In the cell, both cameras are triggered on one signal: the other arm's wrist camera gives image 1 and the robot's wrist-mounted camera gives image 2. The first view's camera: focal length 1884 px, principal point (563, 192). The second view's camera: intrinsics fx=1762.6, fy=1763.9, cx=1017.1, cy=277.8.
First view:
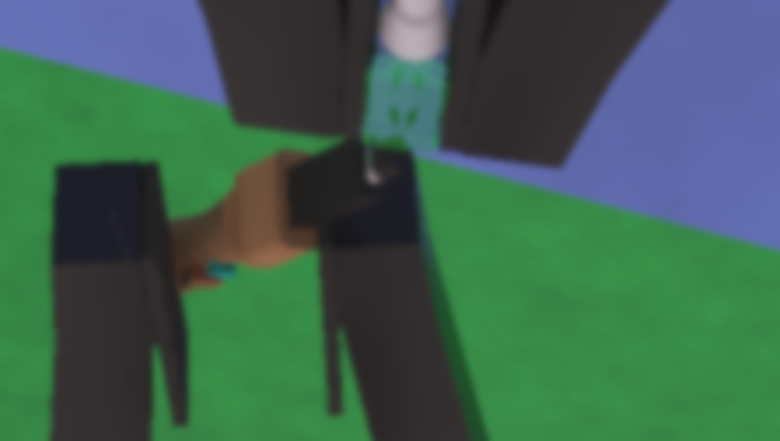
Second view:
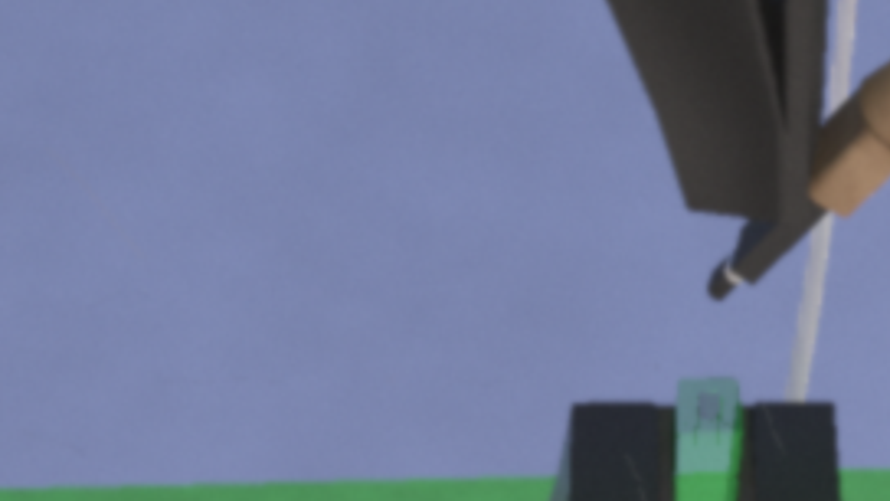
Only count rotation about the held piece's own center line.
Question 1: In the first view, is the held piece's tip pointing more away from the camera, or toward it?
toward
